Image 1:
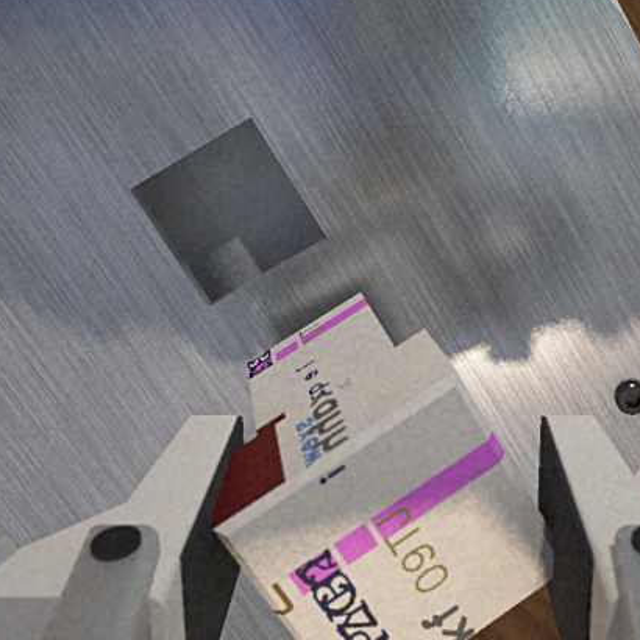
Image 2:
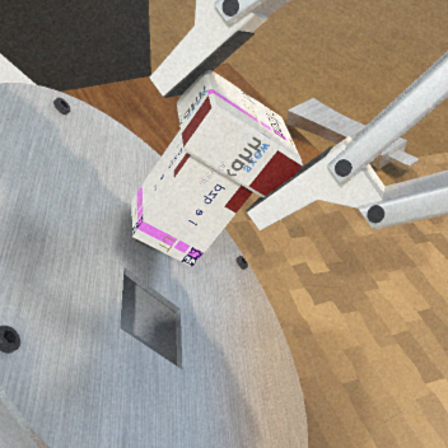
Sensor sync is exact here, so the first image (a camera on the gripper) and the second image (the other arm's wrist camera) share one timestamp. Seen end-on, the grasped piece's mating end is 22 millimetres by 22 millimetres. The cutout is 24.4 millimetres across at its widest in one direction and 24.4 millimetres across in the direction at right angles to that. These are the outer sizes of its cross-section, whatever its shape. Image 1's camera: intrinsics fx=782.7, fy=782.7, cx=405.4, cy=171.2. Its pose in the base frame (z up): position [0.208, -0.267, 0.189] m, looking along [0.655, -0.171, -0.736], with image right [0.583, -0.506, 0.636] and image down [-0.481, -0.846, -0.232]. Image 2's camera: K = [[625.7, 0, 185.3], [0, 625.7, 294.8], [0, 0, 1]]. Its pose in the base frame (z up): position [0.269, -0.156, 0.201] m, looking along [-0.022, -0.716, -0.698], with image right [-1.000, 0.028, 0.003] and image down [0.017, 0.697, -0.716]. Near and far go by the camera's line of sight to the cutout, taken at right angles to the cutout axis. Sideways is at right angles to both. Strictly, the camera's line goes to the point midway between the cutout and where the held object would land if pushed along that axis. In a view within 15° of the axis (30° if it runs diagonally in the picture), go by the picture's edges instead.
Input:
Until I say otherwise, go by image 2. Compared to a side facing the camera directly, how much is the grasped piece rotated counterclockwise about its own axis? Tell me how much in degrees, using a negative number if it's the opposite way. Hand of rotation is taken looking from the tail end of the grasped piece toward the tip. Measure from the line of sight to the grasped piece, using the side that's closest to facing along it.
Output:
21
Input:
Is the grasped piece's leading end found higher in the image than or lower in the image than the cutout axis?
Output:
Higher
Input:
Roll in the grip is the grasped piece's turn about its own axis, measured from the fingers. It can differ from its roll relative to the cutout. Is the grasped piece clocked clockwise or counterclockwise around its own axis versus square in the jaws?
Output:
Counterclockwise
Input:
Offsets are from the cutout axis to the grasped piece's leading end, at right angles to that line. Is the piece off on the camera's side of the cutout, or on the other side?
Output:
the other side
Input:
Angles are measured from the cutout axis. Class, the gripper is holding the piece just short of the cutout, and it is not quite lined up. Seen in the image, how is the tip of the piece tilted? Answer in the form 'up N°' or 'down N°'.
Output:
down 14°
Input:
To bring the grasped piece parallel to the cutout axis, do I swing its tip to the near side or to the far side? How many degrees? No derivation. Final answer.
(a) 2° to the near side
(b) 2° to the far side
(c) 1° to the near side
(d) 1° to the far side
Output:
a
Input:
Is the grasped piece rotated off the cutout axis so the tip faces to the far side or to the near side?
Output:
Far side
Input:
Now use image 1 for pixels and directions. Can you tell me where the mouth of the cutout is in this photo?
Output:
(229, 214)
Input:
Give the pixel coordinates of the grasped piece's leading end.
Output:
(336, 378)
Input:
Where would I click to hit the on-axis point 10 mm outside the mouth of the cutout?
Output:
(215, 230)
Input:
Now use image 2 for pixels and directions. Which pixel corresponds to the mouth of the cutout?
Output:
(152, 317)
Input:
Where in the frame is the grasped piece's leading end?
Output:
(161, 232)
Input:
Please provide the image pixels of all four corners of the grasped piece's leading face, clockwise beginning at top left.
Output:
(131, 199), (187, 229), (192, 267), (132, 236)
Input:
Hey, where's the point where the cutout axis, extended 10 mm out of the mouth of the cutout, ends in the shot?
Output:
(178, 300)
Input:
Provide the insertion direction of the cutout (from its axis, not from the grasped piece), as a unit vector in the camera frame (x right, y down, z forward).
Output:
[-0.74, 0.50, 0.46]
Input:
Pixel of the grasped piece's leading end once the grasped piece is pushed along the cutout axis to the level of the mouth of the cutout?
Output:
(149, 241)
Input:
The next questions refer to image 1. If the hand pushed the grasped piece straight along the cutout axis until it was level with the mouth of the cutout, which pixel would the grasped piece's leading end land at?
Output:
(339, 364)
